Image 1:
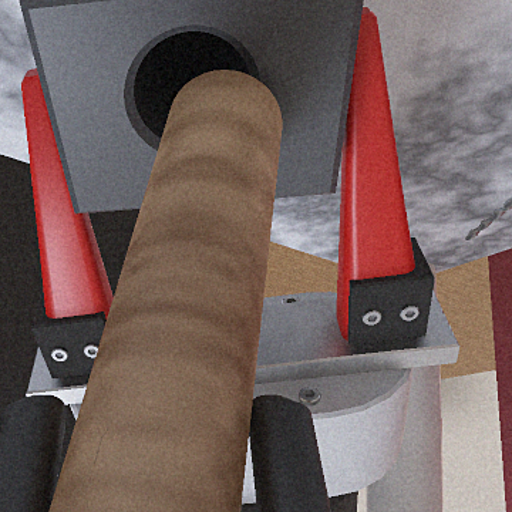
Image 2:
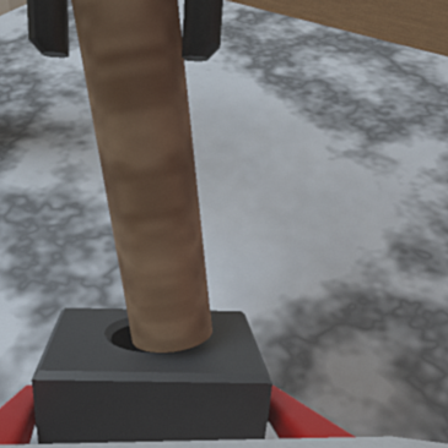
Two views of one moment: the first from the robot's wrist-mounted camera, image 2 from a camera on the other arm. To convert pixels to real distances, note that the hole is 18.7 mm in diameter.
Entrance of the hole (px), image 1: x=192, y=98
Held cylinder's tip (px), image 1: x=224, y=126
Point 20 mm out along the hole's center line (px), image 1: x=194, y=174
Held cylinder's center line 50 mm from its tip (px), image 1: x=175, y=367
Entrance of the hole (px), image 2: x=150, y=332
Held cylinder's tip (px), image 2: x=172, y=334
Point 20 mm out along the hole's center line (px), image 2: x=151, y=249
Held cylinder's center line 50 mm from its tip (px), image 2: x=137, y=89
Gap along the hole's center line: 1.6 mm
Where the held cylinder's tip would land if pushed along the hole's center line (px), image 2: x=171, y=340
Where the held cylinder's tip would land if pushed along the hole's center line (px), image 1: x=224, y=121

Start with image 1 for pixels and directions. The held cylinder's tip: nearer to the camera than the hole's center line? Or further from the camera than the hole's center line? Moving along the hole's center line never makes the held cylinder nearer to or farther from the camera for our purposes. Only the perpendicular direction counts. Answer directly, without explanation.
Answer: Further

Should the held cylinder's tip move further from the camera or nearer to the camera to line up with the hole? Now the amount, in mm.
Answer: Nearer, 4.5 mm

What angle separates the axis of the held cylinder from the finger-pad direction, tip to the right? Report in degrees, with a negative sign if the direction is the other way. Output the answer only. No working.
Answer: +9.2

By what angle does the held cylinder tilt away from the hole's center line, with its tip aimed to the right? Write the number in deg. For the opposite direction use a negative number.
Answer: +9.2

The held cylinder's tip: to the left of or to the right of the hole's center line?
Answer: Right

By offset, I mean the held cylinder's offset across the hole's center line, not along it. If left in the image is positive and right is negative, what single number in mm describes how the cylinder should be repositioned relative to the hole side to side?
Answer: +4.9 mm

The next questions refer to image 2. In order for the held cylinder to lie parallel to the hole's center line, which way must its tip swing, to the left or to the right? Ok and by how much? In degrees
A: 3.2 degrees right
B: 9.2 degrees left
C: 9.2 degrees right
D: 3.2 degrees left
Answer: B

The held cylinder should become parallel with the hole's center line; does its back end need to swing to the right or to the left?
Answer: Right
